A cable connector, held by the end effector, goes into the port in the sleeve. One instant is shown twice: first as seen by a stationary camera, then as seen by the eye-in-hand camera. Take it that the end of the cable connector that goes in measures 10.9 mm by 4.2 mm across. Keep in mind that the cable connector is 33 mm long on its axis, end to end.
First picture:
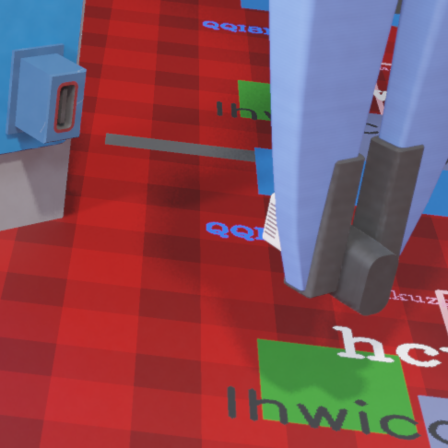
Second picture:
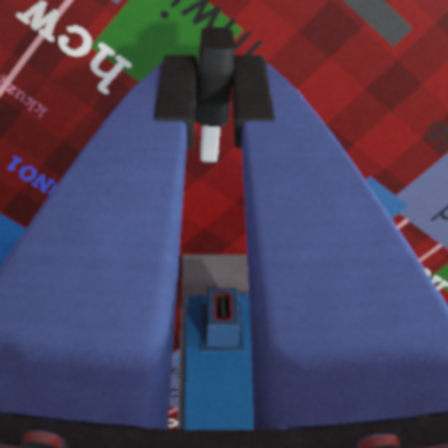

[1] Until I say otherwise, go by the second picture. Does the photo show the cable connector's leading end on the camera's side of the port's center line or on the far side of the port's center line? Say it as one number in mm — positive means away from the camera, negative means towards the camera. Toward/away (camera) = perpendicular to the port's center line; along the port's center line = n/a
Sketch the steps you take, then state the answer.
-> The second picture: tip at (208, 149), port at (223, 306)
The first picture: tip at (273, 214), port at (65, 107)
Let g be the gap along the axis, d the offset away from the second picture's camera, and s the offset to the right in the second picture
s ≈ -5.8 mm
In the second picture it looks 41.4 mm out along the axis: 0.61 g + 0.79 d + 0.02 s = 41.4
In the first picture it looks -2.5 mm across the axis (down is positive): 0.88 d + 0.48 s = -2.5
Solving: g = 67.6 mm, d = 0.3 mm
Final answer: 0.3
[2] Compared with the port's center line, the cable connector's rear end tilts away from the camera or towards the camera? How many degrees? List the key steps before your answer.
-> Tip at (208, 149)
30 mm back along its center line: (216, 48)
If it were straight, that would be at (210, 50)
The difference has a component of 1.8 px away from the camera
At about 1.86 px/mm, that's 1.8 / 1.86 = 1.0 mm
Its rear end leans asin(1.0 / 30) = 2° that way, so its tip points towards the camera
Final answer: 2 degrees away
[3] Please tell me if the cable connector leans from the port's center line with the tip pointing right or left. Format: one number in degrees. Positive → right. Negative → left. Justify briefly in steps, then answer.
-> Tip at (208, 149)
30 mm back along its center line: (216, 48)
If it were straight, that would be at (210, 50)
The difference has a component of 6.1 px right
At about 4.13 px/mm, that's 6.1 / 4.13 = 1.5 mm
Its rear end leans asin(1.5 / 30) = 3° that way, so its tip points left
Final answer: -3
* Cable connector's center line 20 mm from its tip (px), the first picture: (335, 256)
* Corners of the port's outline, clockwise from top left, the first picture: (60, 86), (75, 84), (71, 127), (56, 130)
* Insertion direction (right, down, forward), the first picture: [-0.59, -0.44, 0.67]
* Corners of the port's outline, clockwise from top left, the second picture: (216, 293), (229, 293), (230, 318), (217, 318)
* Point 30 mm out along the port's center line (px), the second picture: (226, 248)
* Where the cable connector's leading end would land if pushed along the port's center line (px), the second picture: (206, 304)
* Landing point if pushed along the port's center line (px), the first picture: (84, 106)
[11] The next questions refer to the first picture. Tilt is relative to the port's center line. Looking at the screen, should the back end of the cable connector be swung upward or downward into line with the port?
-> upward
